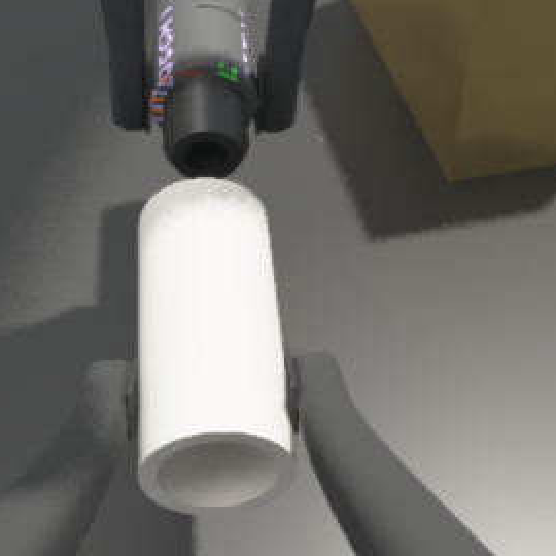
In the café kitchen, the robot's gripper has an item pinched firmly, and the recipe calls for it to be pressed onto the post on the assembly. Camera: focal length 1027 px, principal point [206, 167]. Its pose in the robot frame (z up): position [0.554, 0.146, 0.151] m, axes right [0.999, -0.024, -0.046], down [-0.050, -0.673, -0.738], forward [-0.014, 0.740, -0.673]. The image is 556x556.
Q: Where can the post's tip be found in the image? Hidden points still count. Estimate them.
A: [206, 156]

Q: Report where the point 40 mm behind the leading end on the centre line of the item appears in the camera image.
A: [214, 420]

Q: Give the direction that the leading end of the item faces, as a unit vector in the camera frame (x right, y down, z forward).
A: [-0.04, -0.68, 0.73]

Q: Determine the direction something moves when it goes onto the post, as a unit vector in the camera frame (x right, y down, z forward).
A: [-0.02, -0.68, 0.73]

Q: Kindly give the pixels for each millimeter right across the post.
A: 5.3

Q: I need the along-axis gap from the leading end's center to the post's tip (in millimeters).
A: 19.5 mm

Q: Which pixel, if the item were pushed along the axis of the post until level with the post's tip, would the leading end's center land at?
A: [200, 148]

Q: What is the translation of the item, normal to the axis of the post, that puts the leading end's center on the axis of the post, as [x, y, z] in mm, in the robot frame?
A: [1.0, 0.0, -2.2]

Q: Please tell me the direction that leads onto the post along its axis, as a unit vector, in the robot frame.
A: [0.00, 1.00, 0.01]

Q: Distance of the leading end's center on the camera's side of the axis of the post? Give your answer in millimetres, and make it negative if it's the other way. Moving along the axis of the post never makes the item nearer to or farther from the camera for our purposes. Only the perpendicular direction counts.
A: 2.2

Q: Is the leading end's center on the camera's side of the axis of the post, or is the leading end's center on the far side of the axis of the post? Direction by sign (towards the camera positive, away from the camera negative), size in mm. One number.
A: 2.2

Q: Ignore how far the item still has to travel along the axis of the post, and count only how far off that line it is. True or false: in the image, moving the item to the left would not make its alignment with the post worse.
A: False

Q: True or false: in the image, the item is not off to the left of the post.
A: False

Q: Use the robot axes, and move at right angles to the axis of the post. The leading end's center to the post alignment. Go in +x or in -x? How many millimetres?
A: +x, 1.0 mm

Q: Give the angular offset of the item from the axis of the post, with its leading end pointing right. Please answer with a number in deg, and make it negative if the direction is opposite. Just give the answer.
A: -1.2

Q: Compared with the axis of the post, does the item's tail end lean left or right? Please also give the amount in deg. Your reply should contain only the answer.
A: Right, 1.2 degrees
